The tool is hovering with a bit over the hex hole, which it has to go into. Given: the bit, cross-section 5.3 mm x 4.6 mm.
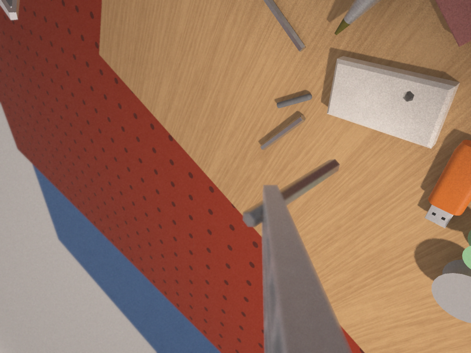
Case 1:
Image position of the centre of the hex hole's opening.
(408, 96)
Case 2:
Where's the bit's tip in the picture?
(333, 165)
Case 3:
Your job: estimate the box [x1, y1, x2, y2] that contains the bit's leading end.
[328, 158, 340, 171]
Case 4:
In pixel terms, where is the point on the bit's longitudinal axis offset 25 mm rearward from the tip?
(297, 188)
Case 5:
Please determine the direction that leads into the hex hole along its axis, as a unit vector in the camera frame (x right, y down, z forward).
[0.68, -0.41, 0.61]
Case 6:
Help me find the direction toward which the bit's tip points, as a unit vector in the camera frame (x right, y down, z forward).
[0.68, -0.33, 0.66]
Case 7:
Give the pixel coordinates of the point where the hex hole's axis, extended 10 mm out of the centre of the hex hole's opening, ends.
(401, 101)
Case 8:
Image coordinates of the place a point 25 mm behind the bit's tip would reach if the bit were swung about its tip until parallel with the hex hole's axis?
(296, 194)
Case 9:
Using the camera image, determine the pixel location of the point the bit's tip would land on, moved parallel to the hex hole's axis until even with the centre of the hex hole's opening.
(413, 102)
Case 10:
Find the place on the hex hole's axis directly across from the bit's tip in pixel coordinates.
(327, 156)
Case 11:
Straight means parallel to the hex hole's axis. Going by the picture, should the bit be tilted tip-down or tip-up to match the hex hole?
tip-up
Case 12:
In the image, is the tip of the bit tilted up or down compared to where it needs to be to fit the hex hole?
down
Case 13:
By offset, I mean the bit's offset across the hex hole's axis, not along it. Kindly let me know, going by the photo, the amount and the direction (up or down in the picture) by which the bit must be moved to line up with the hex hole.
Up, 3 mm
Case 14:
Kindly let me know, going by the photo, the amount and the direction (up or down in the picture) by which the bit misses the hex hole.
Down, 3 mm
